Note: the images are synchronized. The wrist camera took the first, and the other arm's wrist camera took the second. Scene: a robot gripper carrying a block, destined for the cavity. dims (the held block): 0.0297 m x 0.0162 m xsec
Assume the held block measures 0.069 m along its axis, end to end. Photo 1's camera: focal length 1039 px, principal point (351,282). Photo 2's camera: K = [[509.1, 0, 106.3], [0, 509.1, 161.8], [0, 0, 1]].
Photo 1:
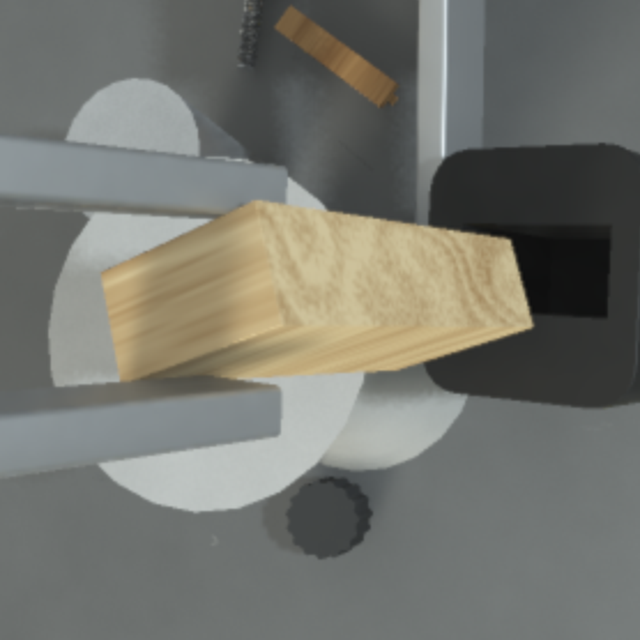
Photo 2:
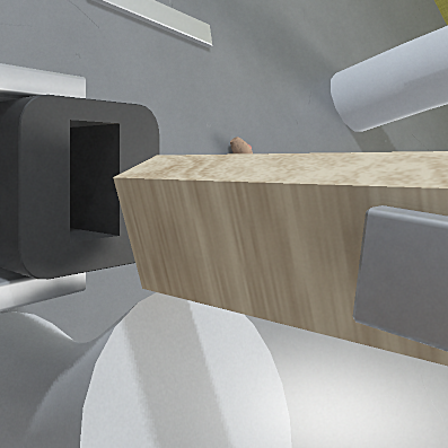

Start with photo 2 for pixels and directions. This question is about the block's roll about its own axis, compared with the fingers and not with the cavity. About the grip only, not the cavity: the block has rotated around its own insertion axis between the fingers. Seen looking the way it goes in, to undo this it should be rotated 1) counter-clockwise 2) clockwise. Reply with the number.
2

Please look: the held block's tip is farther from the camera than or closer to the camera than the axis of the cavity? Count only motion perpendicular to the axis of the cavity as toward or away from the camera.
farther

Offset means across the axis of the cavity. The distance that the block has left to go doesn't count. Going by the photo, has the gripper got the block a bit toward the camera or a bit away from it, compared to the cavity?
A bit away from the camera, 8.9 mm.

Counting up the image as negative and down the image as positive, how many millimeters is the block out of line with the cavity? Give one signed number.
+9.3 mm

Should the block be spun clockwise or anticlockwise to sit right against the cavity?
clockwise

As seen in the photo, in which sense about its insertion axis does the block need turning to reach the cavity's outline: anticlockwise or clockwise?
clockwise
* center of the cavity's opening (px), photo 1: (531,269)
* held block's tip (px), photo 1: (451,307)
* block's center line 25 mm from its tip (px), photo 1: (375,304)
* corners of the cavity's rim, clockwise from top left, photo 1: (463,223), (611,224), (607,319), (458,310)
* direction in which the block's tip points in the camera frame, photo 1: [0.58, 0.04, 0.81]
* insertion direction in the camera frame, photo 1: [0.58, 0.04, 0.81]
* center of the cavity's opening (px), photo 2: (96,180)
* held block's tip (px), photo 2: (149,221)
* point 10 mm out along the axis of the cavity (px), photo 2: (122,181)
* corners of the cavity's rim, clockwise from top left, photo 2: (70,119), (119,123), (119,235), (70,242)
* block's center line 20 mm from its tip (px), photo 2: (214,228)
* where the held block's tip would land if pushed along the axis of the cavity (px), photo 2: (117,217)
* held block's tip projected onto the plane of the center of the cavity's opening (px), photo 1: (481,308)
